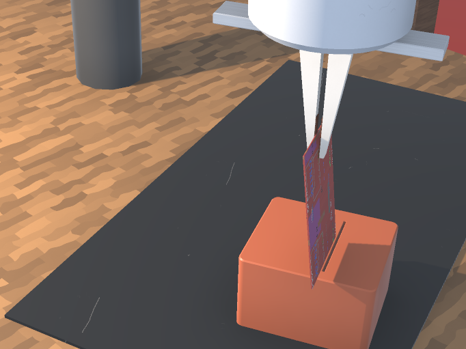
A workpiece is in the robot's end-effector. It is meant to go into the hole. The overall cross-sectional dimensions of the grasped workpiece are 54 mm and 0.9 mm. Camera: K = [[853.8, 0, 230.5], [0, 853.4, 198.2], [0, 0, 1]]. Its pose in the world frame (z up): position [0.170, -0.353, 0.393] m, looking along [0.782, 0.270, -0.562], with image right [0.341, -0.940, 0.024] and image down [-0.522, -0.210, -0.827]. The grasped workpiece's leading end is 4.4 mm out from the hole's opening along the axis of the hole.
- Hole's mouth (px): x=334, y=245
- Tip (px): x=323, y=261
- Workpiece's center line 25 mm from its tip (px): x=322, y=226
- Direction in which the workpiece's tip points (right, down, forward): [0.10, 0.85, 0.52]
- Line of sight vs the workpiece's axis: 54 degrees
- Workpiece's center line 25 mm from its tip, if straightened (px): x=327, y=227
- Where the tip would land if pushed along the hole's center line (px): x=323, y=267
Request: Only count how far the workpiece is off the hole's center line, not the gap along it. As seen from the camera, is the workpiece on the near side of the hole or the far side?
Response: near
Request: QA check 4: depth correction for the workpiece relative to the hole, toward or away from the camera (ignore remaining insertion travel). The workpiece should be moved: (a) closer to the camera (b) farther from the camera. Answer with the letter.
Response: b
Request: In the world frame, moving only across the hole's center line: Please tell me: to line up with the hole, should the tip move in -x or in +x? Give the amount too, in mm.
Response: +x, 23.9 mm
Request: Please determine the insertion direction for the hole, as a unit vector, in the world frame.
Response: [0.00, 0.00, -1.00]
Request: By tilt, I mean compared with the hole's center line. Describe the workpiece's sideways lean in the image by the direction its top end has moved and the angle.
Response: Left, 7°
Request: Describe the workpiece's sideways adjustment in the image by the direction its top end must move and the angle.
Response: Right, 7°
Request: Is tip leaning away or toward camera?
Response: toward
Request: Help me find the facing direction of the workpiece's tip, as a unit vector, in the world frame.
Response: [0.00, -0.13, -0.99]
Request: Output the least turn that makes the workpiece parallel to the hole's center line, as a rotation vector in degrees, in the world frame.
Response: [8, 0, 0]
